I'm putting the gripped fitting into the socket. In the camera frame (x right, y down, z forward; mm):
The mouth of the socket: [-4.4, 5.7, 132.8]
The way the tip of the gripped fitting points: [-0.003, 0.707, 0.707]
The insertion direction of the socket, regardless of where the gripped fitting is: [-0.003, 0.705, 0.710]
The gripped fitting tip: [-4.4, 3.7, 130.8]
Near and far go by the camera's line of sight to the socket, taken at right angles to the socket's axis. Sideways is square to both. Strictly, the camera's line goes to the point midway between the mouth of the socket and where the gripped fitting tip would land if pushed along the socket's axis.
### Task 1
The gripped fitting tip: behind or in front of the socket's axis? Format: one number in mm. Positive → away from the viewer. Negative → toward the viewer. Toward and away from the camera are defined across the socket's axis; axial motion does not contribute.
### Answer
0.0
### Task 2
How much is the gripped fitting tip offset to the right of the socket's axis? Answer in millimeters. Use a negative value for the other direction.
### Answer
0.1
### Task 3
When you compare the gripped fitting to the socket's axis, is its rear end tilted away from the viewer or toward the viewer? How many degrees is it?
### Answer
0°
